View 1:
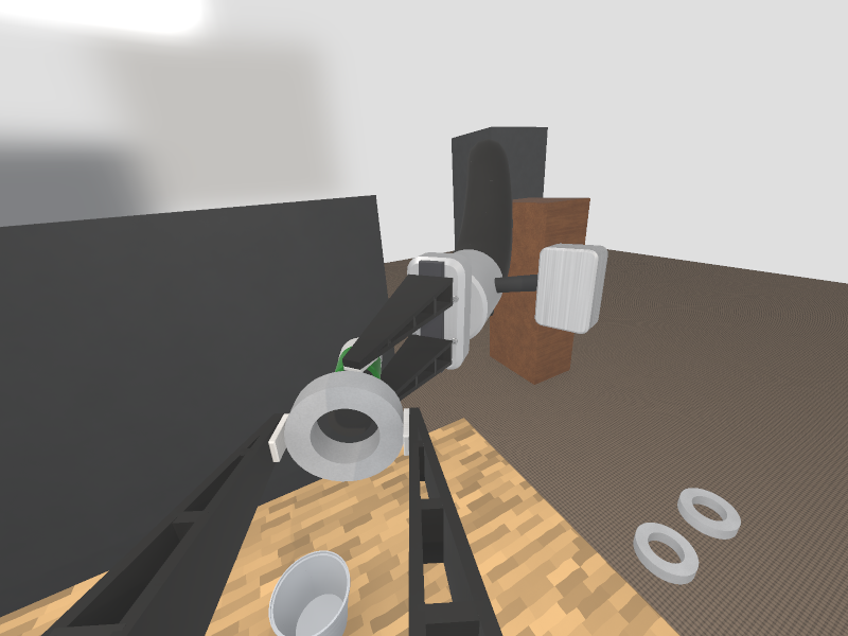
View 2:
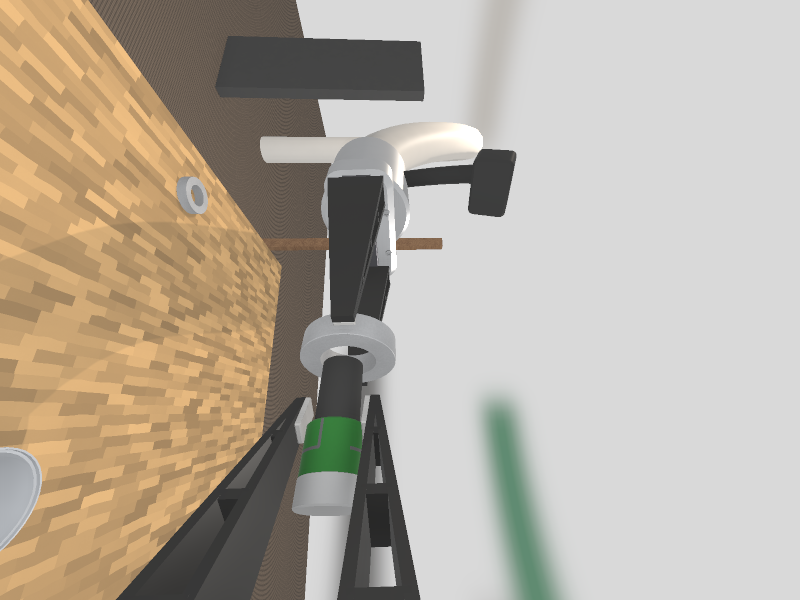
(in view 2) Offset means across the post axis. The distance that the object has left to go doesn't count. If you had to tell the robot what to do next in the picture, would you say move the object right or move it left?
I'd say move it left.

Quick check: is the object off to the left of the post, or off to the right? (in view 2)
It's off to the right.
